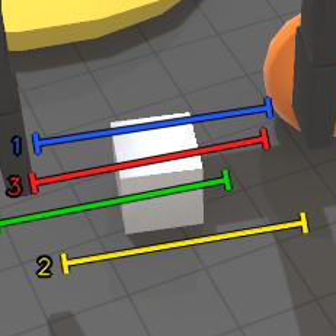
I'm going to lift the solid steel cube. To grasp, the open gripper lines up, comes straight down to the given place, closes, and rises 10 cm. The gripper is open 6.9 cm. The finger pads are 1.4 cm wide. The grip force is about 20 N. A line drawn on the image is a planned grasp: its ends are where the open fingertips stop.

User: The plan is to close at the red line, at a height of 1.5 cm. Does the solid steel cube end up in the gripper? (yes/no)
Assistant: yes
